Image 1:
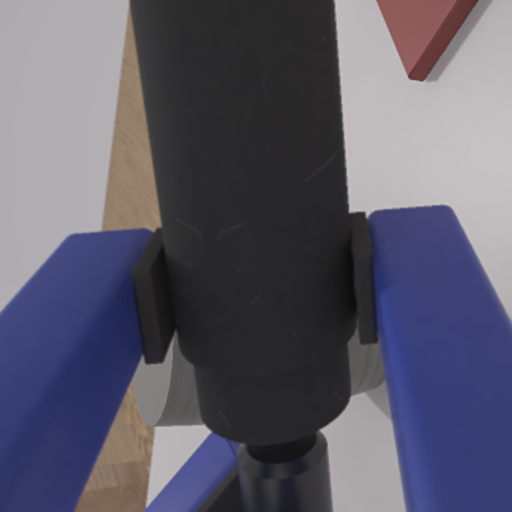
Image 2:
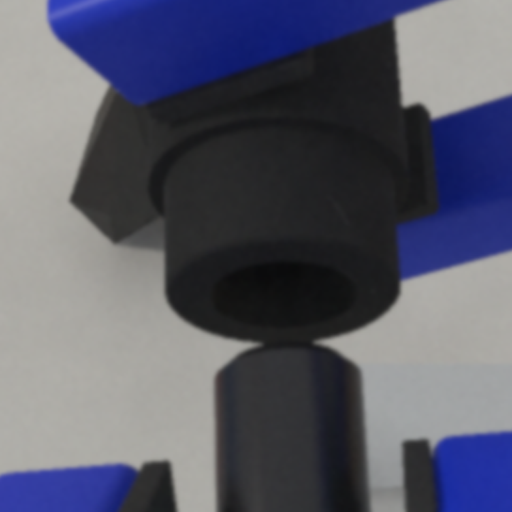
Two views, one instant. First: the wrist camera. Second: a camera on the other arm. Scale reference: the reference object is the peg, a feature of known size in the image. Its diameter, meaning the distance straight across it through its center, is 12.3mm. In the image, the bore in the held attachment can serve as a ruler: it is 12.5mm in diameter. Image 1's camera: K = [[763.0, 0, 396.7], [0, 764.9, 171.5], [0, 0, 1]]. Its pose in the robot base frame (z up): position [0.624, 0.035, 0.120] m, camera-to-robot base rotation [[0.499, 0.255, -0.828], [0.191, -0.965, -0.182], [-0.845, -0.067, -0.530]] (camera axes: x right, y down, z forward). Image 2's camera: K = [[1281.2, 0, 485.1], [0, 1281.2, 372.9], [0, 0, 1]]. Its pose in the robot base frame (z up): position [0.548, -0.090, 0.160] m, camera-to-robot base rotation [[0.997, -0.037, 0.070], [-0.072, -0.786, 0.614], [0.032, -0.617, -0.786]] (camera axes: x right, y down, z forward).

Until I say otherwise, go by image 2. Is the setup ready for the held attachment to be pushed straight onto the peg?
Yes. It's lined up and straight, so push it straight on.
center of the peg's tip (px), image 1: (281, 440)
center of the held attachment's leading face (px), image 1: (276, 399)
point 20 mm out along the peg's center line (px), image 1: (267, 306)
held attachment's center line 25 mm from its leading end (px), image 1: (258, 222)
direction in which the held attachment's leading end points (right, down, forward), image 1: [0.05, 0.96, 0.28]
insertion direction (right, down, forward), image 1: [0.05, 0.96, 0.28]
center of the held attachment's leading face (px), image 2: (284, 296)
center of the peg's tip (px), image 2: (288, 365)
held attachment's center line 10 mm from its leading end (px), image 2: (280, 195)
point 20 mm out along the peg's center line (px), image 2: (280, 161)
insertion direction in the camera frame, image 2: [0.10, 0.92, -0.39]
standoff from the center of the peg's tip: 6.4 mm
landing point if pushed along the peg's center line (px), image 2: (287, 365)
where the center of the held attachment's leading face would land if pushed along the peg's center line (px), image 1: (281, 440)

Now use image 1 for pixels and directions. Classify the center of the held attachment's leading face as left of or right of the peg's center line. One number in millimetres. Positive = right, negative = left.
0.0

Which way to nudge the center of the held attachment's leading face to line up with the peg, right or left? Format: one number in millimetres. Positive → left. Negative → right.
0.0
